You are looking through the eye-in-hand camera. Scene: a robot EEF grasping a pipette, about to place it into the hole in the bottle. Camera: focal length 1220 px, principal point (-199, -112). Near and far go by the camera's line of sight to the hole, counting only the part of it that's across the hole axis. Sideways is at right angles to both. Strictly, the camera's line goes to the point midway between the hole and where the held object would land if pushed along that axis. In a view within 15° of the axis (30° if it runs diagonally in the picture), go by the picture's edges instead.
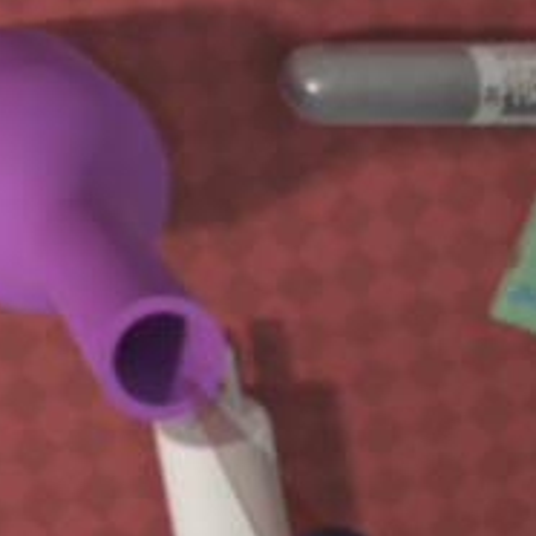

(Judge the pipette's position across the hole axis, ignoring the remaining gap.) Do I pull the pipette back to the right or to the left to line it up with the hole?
left
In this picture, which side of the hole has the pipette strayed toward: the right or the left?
It has strayed toward the right.
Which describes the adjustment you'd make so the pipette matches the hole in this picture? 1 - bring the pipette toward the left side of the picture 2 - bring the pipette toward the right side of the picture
1
